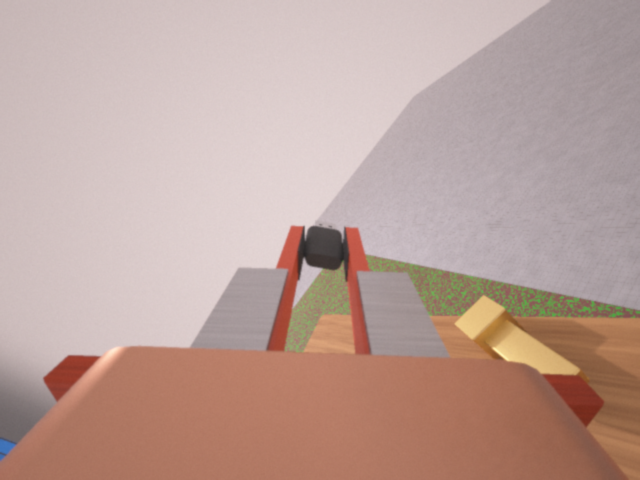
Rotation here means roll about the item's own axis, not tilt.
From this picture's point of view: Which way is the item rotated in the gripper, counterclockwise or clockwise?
Clockwise
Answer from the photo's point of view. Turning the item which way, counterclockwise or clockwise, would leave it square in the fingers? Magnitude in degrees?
Counterclockwise, 10°
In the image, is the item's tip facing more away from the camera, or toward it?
Away
